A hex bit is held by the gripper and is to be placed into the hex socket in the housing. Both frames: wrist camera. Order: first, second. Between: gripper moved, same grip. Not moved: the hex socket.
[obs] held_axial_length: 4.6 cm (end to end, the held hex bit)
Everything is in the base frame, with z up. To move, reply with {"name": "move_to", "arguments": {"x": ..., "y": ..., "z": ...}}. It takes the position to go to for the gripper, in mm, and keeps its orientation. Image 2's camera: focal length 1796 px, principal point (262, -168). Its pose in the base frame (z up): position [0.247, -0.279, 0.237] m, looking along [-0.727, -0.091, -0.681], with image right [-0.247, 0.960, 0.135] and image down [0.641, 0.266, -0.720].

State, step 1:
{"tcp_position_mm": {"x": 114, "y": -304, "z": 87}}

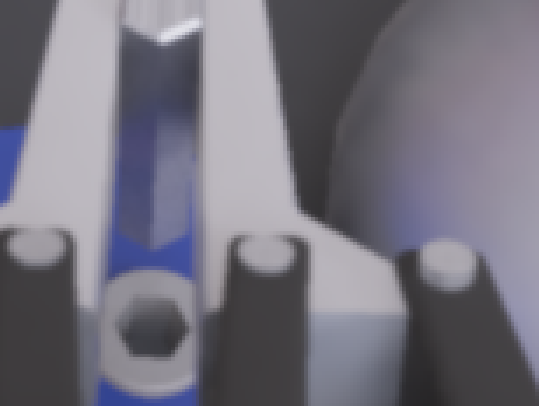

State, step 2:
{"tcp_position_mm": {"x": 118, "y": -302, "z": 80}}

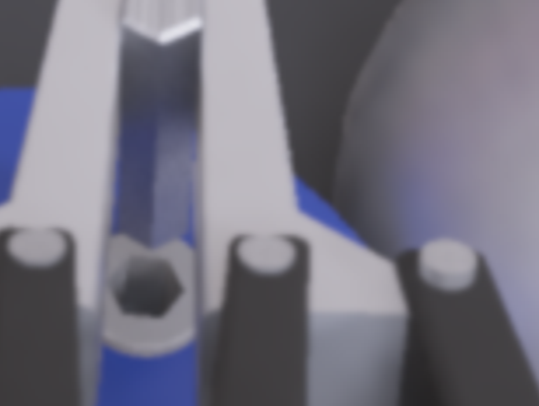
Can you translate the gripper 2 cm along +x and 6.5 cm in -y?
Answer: {"name": "move_to", "arguments": {"x": 138, "y": -367, "z": 80}}

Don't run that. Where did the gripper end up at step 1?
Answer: {"x": 114, "y": -304, "z": 87}

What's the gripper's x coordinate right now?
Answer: 118
